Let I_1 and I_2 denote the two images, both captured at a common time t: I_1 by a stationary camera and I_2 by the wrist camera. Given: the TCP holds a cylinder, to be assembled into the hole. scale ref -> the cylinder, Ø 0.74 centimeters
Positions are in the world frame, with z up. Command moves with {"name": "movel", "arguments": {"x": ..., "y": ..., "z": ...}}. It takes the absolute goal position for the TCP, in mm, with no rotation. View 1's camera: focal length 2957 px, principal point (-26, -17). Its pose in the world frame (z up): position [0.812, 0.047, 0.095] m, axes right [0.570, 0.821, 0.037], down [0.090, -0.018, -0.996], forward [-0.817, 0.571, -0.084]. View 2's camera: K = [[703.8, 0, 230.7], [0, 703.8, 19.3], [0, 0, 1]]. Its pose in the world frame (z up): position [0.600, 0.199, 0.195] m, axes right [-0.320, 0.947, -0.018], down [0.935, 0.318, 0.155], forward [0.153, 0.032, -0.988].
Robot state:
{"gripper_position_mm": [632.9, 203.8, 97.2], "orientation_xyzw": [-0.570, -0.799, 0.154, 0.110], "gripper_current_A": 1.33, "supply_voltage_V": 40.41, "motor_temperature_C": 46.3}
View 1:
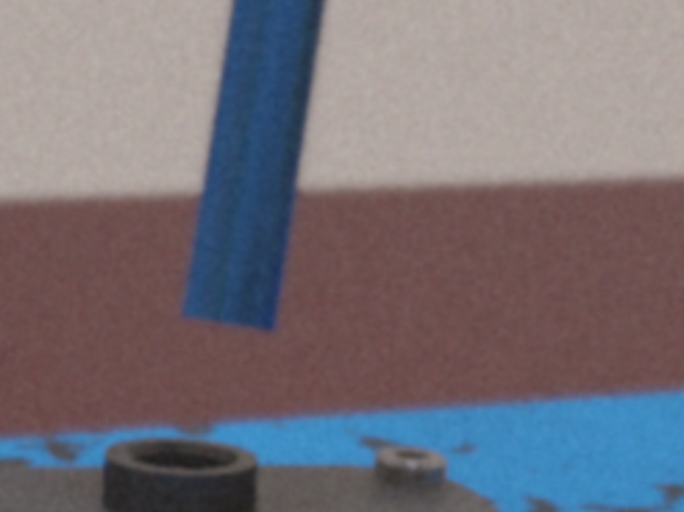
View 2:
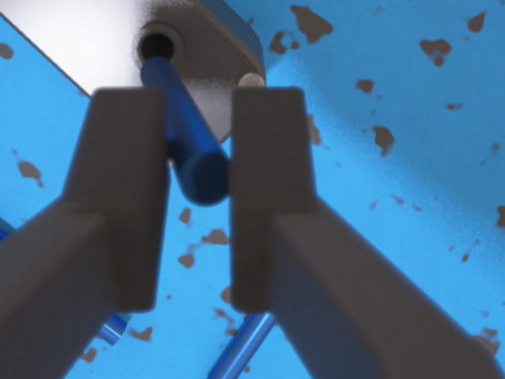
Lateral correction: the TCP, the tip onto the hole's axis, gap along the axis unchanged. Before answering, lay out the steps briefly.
Now at [632.9, 203.8, 97.2]
Move by [-2.3, -2.2, 0.0]
x: 632.9 - 2.3 = 630.6
y: 203.8 - 2.2 = 201.6
z: 97.2 + 0.0 = 97.2
So: {"name": "movel", "arguments": {"x": 630.6, "y": 201.6, "z": 97.2}}
